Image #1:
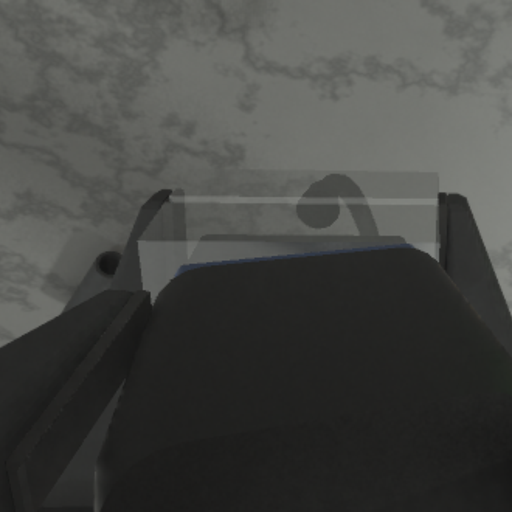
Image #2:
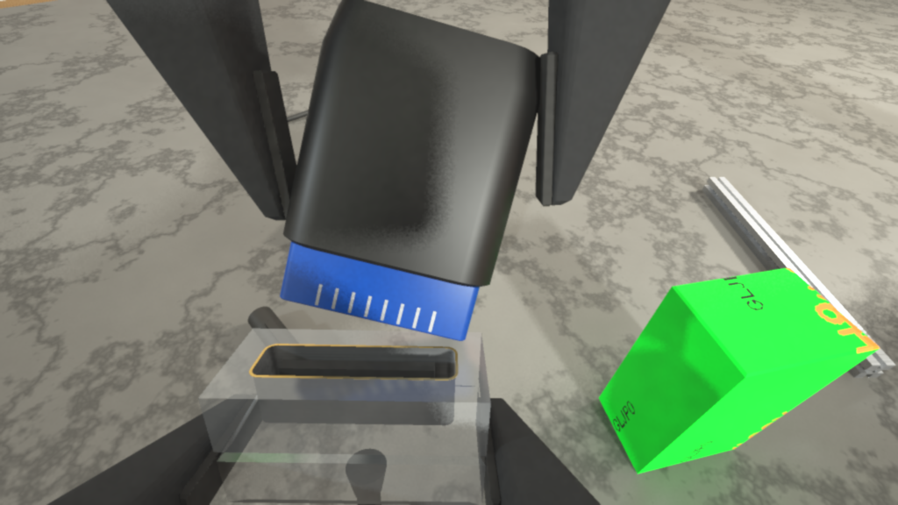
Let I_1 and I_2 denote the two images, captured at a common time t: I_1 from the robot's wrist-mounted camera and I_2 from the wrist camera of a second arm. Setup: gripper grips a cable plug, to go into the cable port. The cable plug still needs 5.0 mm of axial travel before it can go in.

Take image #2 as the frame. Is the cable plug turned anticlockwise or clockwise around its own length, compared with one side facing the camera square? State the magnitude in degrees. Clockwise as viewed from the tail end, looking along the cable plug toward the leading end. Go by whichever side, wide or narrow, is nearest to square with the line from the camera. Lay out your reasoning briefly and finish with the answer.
Across its leading end, its midline runs from (285, 293) to (464, 335)
Square to the camera, that would run from (283, 295) to (463, 333)
So it's rolled about 4° clockwise
=> Clockwise, 4°
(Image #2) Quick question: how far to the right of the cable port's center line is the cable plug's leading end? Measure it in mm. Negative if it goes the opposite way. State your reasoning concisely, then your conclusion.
Leading end at (376, 314), cable port at (357, 361)
Gap along the axis ≈ 5.0 mm
Pushed straight in, it lands at (377, 339)
Its miss has a component of 21.4 px to the right
Scale that way ≈ 6.03 px/mm
Offset = 21.4 / 6.03 = 3.5 mm
=> +3.5
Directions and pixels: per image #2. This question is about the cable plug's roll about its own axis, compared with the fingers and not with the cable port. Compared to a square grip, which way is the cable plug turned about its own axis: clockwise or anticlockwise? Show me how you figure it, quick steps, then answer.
Across its leading end, its midline runs from (285, 293) to (464, 335)
Square in the fingers, that would run from (287, 292) to (464, 337)
So it's rolled about 3° anticlockwise
=> Anticlockwise
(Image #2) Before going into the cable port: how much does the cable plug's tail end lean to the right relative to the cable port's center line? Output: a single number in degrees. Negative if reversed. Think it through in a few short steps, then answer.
Leading end at (376, 314)
30 mm back along its center line: (417, 141)
If it were straight, that would be at (365, 134)
The difference has a component of 55.5 px to the right
At about 6.58 px/mm, that's 55.5 / 6.58 = 8.4 mm
Its tail end leans asin(8.4 / 30) = 16° that way, so its leading end points to the left
=> +16
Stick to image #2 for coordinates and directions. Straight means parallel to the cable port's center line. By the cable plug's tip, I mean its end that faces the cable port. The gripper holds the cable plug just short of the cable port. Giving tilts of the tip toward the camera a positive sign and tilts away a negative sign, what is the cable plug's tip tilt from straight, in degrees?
+12°
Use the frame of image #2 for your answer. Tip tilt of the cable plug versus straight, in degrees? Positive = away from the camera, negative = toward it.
-12°
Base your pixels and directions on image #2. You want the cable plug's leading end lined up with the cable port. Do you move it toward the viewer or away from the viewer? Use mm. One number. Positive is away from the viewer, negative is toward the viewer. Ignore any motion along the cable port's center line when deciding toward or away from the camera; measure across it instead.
-5.5
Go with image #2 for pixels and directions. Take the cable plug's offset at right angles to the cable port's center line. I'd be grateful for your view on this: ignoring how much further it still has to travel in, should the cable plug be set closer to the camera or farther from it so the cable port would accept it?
closer
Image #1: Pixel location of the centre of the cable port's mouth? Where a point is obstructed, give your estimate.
(293, 294)
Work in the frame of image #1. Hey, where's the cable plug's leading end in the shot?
(301, 278)
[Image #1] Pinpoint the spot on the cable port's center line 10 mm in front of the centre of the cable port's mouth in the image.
(279, 341)
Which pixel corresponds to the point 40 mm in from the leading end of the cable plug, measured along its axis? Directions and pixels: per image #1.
(333, 445)
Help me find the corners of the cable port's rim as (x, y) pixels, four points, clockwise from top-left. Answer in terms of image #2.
(269, 345), (455, 348), (455, 378), (248, 375)
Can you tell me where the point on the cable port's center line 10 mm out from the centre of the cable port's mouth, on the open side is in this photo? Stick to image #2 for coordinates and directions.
(353, 308)
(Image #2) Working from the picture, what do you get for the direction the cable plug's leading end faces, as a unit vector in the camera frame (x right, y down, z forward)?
[-0.25, 0.96, 0.13]
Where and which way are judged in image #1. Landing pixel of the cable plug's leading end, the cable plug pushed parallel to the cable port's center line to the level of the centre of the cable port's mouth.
(307, 257)
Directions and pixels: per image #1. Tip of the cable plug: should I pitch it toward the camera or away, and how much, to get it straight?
Toward, 18°
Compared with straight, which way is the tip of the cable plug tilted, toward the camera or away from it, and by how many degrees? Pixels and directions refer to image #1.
Away from the camera, 18°
